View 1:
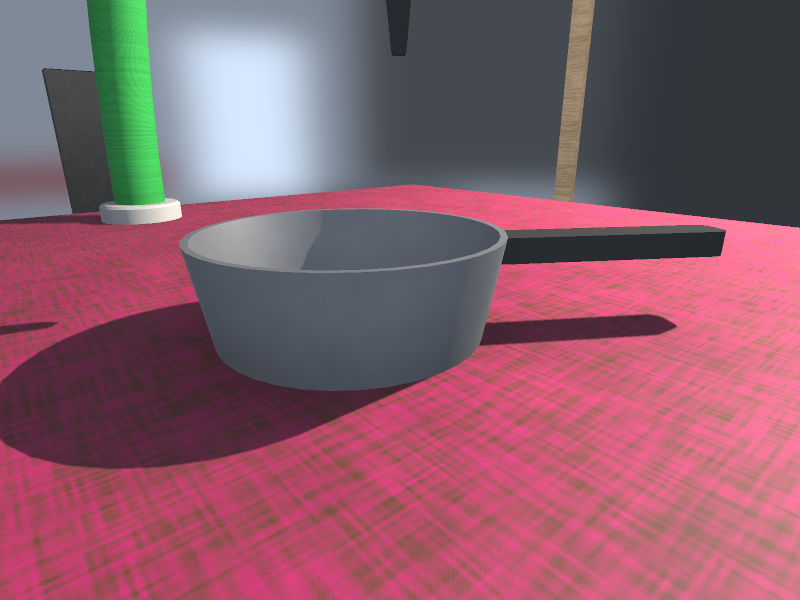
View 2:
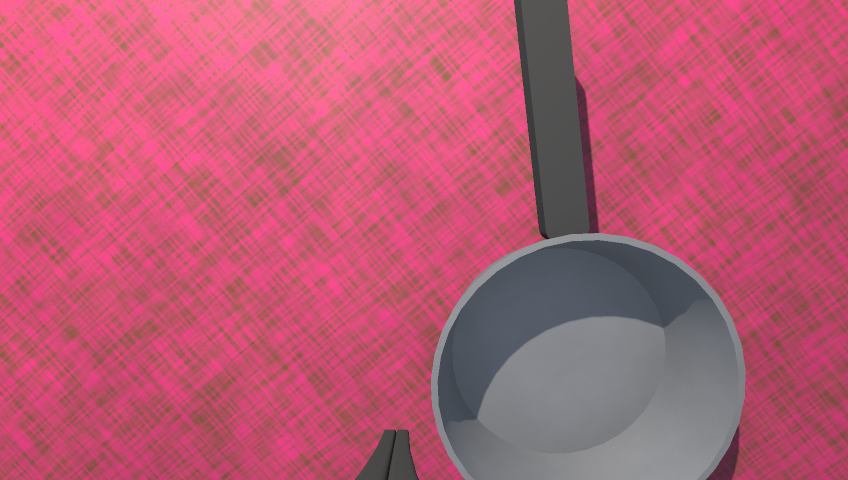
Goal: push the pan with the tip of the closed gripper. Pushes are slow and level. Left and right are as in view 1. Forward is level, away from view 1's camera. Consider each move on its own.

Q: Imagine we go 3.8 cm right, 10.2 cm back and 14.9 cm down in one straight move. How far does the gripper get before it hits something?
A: About 17.5 cm

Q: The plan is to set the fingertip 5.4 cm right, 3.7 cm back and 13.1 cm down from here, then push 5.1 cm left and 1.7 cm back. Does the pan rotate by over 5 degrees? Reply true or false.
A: true

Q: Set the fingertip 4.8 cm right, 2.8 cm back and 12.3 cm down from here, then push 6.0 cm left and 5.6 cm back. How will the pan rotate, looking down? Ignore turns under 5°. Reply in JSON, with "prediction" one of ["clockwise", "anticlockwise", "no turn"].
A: {"prediction": "no turn"}

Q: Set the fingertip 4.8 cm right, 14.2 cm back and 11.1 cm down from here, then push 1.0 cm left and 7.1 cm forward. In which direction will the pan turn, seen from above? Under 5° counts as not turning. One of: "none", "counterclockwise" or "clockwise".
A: counterclockwise

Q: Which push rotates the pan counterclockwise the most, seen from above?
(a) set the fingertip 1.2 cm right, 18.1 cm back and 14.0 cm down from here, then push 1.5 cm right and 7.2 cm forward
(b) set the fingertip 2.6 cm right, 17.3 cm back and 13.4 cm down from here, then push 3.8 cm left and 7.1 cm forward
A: (a)
